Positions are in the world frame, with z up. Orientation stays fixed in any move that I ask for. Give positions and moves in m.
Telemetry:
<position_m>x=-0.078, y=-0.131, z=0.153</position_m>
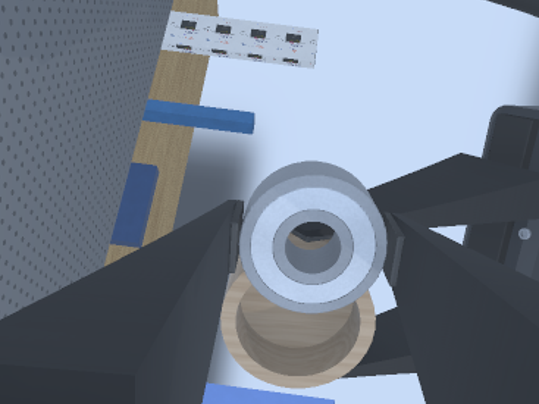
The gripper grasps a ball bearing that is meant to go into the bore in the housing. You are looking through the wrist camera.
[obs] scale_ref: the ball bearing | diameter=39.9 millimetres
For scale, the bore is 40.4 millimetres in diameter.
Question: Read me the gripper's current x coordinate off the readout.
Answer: -0.078
